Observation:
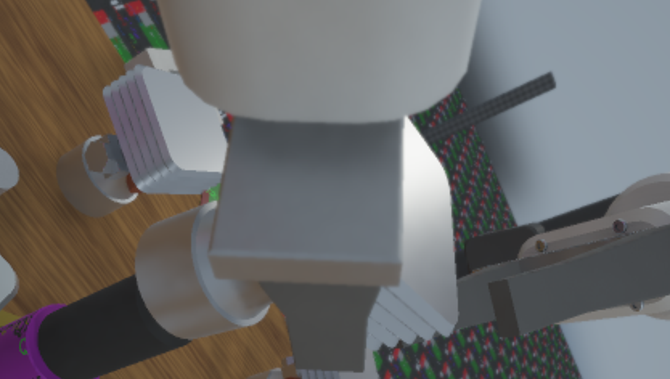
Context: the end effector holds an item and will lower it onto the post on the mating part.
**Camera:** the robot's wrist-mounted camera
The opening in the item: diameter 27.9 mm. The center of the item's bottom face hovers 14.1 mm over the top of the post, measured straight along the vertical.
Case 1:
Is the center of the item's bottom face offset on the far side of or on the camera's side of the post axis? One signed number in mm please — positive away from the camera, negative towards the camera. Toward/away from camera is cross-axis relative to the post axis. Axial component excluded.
-9.3
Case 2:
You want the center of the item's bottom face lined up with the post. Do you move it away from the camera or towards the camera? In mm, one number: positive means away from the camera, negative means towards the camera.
9.3
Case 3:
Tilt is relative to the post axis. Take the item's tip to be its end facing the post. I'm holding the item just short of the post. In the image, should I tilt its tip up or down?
Down
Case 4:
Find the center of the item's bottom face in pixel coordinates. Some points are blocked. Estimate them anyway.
(180, 280)
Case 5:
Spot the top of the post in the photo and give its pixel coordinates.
(173, 304)
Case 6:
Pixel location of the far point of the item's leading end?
(215, 266)
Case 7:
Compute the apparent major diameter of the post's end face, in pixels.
75
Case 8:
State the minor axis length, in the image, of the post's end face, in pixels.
49
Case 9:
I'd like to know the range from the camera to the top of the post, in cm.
19.8 cm
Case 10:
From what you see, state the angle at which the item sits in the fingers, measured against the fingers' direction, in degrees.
60
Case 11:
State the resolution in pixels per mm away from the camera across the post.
2.2
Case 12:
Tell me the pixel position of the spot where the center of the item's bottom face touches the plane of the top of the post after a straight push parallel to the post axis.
(145, 295)
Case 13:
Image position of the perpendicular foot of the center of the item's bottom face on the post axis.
(207, 290)
